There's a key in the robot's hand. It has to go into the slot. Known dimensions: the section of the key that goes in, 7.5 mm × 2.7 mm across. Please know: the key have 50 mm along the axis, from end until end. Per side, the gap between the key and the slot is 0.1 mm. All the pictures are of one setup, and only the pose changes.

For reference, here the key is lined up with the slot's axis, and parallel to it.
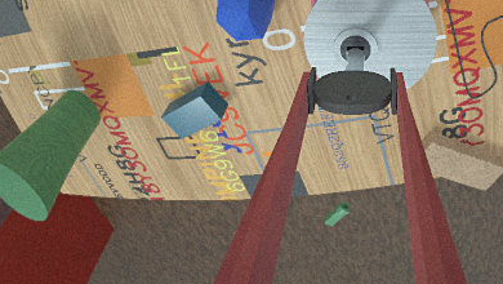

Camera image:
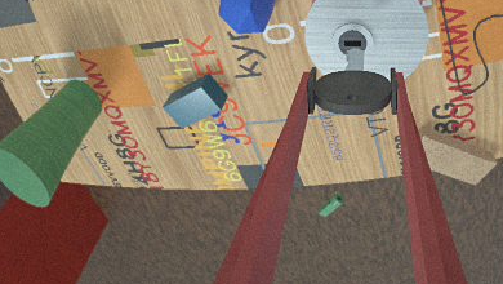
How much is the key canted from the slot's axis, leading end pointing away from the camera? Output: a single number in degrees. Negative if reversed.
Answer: 0
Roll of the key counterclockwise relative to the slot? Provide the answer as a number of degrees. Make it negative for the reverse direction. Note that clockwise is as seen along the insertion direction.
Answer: 1
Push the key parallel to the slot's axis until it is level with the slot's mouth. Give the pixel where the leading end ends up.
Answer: [356, 38]

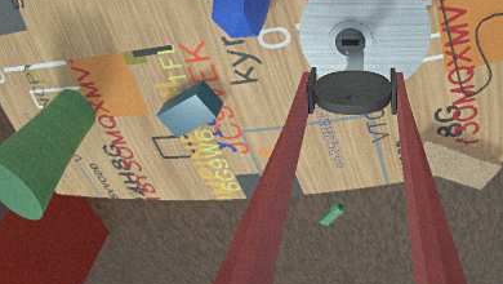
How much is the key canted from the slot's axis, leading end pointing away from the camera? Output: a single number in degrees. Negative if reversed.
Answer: -1
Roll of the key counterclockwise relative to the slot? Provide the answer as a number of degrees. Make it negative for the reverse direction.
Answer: 0
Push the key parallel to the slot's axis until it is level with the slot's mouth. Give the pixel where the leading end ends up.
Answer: [355, 47]

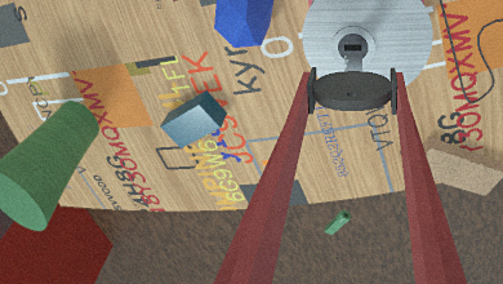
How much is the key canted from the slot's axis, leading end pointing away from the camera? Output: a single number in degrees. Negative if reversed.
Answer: 2
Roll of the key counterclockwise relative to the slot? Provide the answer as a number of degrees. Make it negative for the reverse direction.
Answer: -1
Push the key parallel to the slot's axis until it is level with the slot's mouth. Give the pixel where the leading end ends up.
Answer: [353, 51]

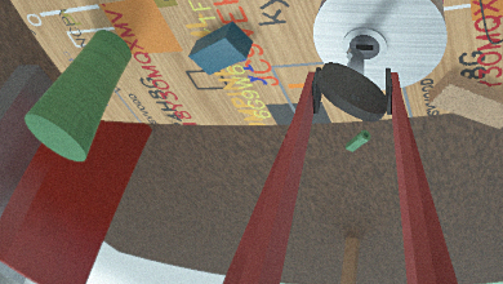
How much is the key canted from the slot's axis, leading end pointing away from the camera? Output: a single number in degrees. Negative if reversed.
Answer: 15
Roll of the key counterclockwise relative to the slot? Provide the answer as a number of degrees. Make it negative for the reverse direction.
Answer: -31
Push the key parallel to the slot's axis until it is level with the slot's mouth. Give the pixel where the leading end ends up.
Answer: [356, 47]

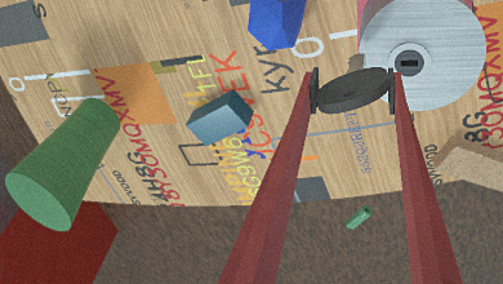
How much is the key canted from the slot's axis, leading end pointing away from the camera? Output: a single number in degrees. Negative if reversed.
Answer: 5
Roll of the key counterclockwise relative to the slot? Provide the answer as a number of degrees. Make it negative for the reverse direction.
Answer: 19
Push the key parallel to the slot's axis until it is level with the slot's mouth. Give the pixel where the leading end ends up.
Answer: [357, 52]

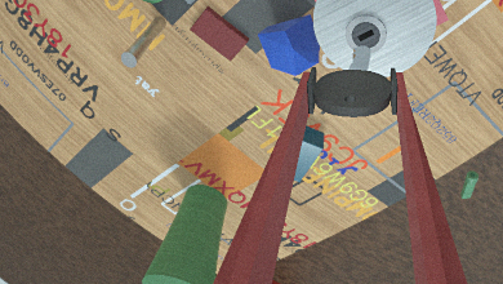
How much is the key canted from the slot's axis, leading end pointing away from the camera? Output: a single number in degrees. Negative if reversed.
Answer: -2
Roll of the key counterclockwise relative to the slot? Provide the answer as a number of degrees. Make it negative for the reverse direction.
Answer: -29
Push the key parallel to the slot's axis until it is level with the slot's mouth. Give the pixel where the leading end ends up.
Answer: [364, 33]

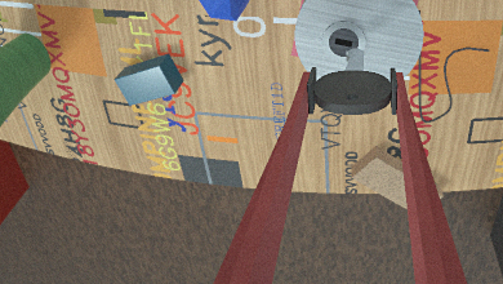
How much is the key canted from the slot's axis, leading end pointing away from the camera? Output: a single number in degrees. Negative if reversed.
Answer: -2
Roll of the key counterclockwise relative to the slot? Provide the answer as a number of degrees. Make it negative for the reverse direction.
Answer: 13
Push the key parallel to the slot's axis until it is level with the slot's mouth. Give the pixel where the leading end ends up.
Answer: [355, 45]
